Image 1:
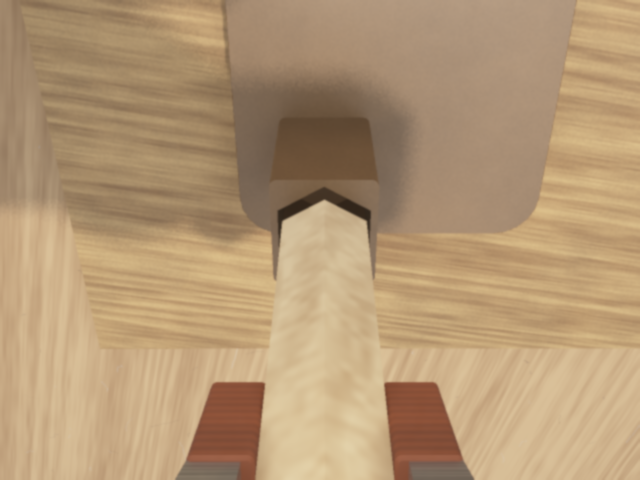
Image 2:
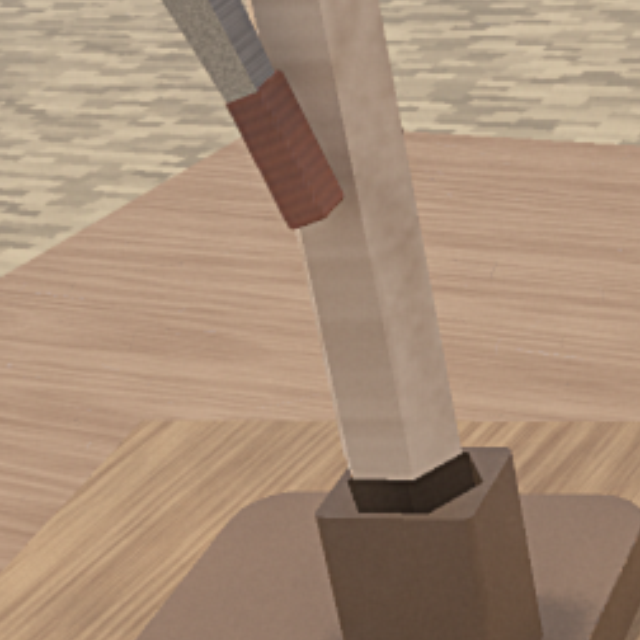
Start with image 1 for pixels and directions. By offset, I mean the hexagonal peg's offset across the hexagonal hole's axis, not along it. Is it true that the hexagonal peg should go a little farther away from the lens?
Yes
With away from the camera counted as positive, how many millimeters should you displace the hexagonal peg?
1.3 mm
